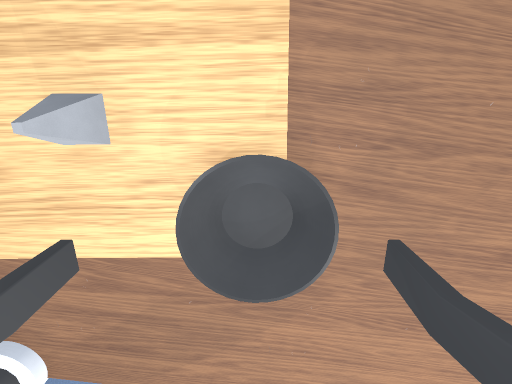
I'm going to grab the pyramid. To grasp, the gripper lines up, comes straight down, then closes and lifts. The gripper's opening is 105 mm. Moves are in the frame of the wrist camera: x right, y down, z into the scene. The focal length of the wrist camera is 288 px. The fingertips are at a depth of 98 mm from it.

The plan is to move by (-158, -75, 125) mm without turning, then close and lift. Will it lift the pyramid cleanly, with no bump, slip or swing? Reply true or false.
true
